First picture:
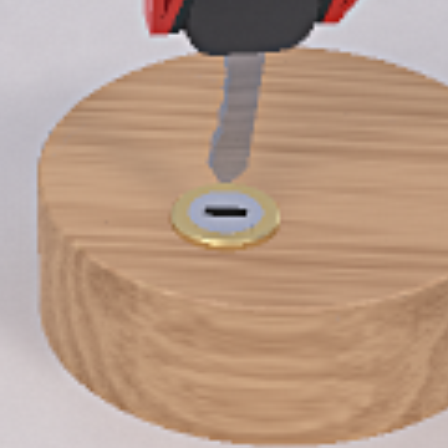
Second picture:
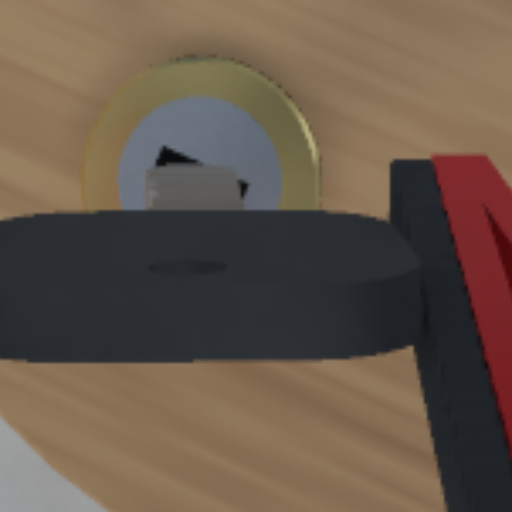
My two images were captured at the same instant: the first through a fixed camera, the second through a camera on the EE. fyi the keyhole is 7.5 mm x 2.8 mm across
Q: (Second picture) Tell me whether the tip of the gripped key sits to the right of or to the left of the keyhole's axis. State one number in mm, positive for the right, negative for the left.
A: -0.2
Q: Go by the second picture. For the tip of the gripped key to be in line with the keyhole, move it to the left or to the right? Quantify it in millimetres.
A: 0.2 mm right
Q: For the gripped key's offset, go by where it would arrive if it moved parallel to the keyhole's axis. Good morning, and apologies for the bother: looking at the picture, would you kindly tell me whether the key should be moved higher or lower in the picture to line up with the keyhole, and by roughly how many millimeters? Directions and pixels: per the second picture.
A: Lower, by 0.7 mm
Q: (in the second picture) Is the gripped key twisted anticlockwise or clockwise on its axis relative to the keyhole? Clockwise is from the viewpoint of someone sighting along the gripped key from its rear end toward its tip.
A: anticlockwise
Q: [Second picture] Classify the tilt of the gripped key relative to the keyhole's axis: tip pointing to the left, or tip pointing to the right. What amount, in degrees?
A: 7° left
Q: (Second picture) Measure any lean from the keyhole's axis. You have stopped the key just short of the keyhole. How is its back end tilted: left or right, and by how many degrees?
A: Right, 7°
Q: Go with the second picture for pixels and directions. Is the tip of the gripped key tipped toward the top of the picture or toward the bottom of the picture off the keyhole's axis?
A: up
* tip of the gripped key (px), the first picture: (223, 179)
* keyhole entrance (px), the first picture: (225, 212)
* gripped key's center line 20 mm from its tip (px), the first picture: (239, 82)
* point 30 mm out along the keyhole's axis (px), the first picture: (227, 66)
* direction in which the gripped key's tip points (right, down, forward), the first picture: [-0.12, 0.85, 0.51]
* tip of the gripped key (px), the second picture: (187, 180)
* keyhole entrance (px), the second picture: (199, 181)
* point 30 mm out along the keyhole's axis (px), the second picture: (147, 226)
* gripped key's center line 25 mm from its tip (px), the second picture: (187, 234)
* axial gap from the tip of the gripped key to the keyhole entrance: 6.5 mm
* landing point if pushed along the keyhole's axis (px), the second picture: (196, 172)
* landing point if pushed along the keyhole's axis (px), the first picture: (223, 210)
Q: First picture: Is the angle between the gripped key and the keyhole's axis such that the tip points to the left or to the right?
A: left
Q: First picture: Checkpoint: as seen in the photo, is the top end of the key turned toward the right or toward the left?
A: right
